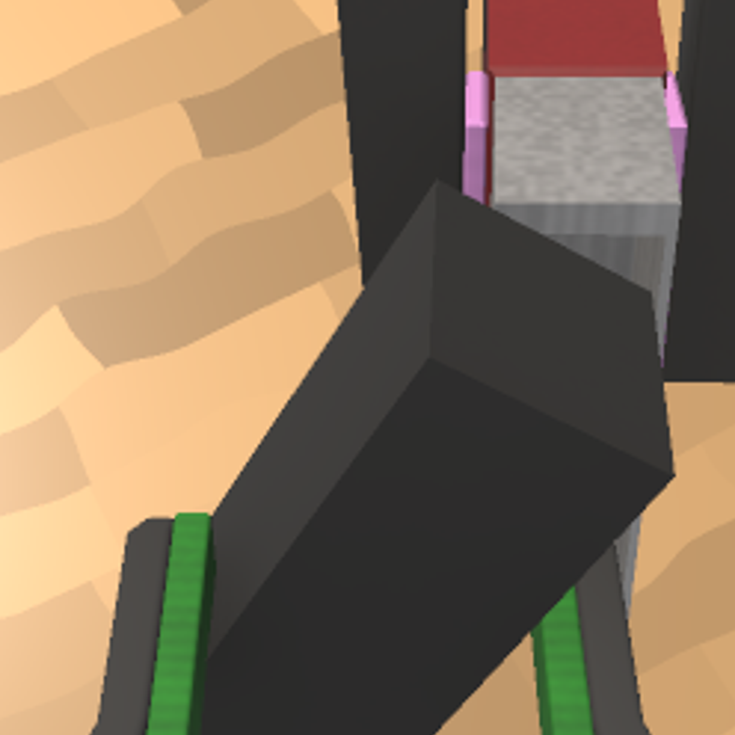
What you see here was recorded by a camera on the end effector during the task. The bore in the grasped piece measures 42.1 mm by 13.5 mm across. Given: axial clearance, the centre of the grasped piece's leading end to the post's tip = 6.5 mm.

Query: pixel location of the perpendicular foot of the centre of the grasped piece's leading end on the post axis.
[572, 497]
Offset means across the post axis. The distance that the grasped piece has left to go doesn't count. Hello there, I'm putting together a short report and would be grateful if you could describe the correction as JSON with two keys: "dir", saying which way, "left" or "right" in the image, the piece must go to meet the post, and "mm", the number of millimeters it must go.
{"dir": "right", "mm": 14.2}
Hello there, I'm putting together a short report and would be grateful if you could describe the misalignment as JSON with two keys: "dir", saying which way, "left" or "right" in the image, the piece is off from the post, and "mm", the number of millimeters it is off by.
{"dir": "left", "mm": 14.2}
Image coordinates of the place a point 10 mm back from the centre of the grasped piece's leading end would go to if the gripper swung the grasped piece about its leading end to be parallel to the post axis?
[366, 562]
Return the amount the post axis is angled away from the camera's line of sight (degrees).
40
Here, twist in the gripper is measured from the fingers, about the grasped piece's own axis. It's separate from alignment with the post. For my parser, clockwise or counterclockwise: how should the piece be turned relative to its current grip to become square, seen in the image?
counterclockwise
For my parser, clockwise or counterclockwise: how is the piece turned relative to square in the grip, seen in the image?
clockwise
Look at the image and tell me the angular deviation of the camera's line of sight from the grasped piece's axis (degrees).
41
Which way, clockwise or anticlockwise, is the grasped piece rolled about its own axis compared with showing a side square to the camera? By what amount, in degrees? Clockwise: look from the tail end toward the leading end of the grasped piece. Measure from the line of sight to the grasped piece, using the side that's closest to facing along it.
26° clockwise
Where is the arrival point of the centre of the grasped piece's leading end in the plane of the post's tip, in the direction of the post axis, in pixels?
[379, 407]
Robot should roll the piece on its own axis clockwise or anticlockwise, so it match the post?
anticlockwise
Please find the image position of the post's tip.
[569, 439]
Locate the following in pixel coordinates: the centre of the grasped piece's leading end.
[374, 465]
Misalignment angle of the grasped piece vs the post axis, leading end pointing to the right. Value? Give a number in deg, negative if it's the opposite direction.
0
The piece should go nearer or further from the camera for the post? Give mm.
Further, 3.0 mm.
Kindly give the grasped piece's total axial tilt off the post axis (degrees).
0
